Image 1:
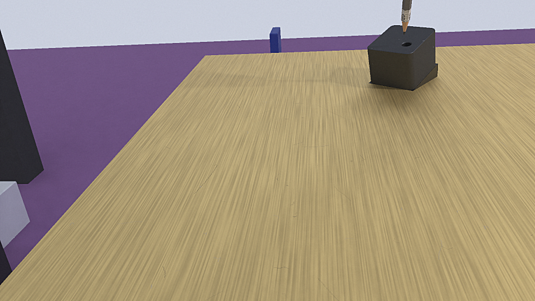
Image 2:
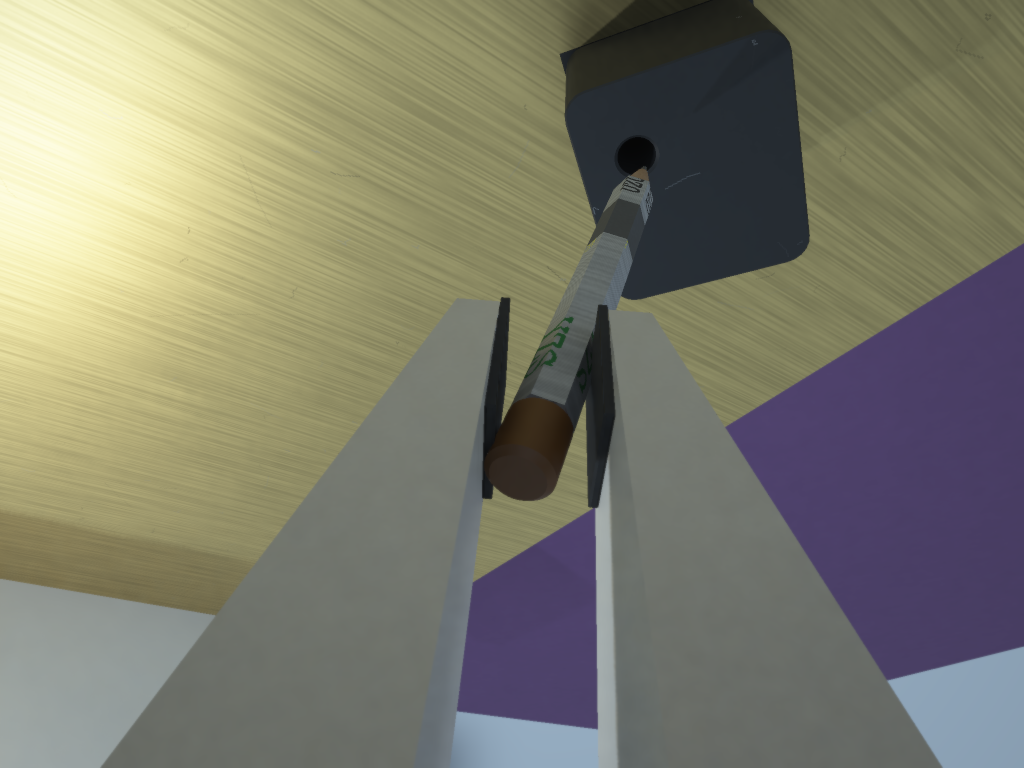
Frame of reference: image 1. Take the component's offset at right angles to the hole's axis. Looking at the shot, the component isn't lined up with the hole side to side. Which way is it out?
Left
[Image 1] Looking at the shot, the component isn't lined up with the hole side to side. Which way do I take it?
Right
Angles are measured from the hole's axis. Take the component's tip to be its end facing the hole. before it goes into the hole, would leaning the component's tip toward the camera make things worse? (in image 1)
no
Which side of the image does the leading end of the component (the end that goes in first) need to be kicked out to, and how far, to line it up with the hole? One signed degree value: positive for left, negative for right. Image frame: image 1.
-7.0°
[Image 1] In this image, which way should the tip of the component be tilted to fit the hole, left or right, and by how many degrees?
Right, 7.0 degrees
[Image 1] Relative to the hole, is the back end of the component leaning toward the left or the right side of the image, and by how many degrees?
Toward the right side, 7.0 degrees
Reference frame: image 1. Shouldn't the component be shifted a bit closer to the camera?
No
